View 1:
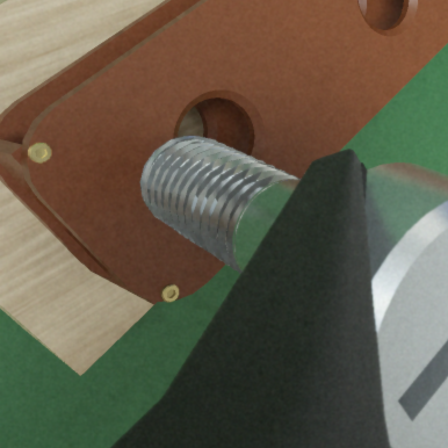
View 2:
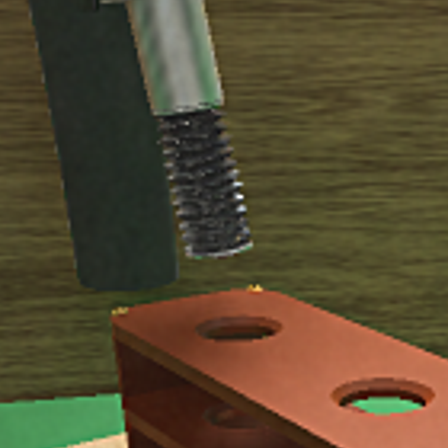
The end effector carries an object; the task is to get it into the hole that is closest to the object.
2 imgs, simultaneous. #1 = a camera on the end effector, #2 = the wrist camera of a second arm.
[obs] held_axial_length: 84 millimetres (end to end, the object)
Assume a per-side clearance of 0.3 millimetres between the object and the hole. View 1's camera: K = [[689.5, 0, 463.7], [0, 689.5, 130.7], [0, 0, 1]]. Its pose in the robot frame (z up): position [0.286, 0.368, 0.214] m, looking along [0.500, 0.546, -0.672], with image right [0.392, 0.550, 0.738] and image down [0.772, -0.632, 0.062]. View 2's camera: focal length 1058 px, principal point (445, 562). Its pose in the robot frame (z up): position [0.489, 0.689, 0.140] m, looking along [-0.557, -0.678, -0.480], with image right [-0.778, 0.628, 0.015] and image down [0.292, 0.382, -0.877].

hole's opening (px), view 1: (221, 139)
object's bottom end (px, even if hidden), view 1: (185, 178)
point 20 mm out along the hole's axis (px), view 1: (265, 145)
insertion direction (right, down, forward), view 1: [-0.74, -0.06, 0.67]
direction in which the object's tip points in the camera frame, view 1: [-0.72, -0.20, 0.66]
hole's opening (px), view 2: (239, 328)
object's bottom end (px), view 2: (220, 251)
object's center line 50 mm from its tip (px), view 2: (177, 60)
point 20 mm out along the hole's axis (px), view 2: (233, 255)
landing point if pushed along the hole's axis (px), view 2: (225, 310)
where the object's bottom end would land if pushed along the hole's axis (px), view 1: (151, 170)

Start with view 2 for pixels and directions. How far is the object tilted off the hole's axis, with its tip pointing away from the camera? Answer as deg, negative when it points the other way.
-2

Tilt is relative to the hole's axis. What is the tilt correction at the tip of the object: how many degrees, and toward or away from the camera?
2° away from the camera

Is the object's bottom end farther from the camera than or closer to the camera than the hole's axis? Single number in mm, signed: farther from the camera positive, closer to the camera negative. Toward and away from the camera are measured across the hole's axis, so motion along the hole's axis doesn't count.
+18

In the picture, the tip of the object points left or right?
right

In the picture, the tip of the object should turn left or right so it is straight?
left
